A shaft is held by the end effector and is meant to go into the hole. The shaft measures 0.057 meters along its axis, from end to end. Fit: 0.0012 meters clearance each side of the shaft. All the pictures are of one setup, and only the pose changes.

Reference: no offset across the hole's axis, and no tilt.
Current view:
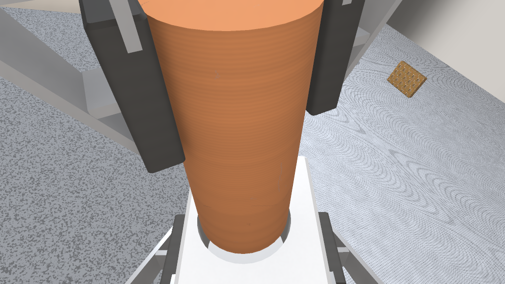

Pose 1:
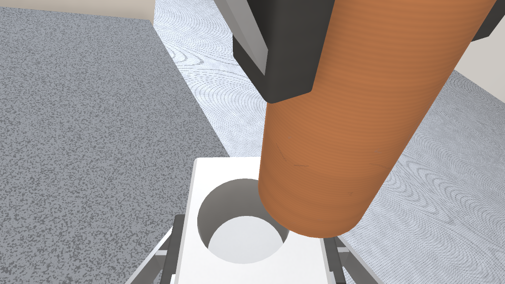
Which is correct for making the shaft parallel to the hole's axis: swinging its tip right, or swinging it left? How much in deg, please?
3° right
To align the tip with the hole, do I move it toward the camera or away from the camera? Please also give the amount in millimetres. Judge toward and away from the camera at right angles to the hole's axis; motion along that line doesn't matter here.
1 mm away
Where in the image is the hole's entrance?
(244, 216)
